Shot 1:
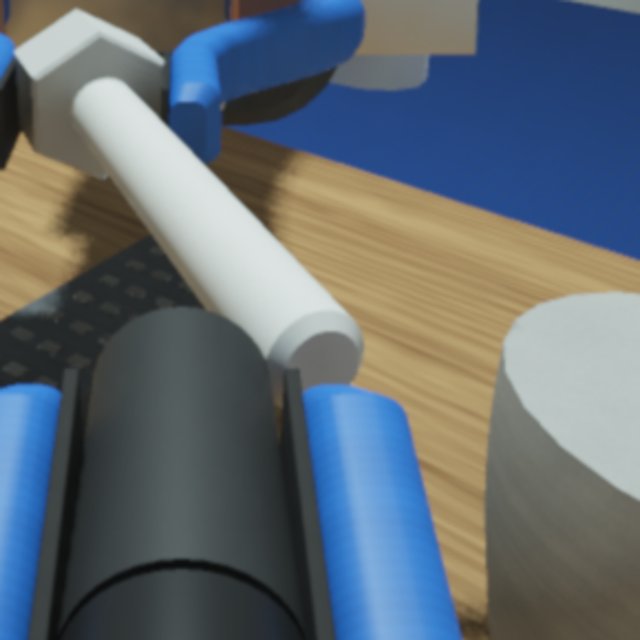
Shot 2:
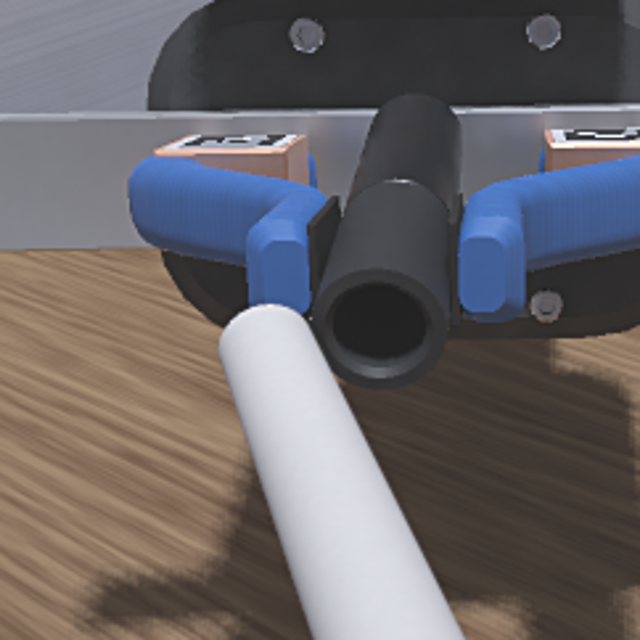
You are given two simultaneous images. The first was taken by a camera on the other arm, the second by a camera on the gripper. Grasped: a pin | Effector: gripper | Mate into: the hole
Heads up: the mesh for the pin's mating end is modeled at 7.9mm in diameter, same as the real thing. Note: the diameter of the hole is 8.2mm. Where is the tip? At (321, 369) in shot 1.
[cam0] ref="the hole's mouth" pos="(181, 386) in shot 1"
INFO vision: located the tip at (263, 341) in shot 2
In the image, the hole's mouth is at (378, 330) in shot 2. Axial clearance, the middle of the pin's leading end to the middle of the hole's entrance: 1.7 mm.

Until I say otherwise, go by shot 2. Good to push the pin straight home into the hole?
Not yet. Tilt the pin's rear end 20° left and 7° away from the camera, pivoting on its tip. Shift the pin 9 mm right and 3 mm toward the camera. Then slide it straight in.
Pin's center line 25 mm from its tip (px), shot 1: (190, 213)
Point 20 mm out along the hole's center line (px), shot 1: (181, 241)
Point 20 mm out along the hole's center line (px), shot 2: (352, 462)
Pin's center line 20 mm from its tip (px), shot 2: (315, 466)
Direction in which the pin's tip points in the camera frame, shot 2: [-0.37, -0.38, 0.85]
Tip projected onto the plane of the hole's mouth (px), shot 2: (267, 331)
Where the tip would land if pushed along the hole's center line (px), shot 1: (325, 385)
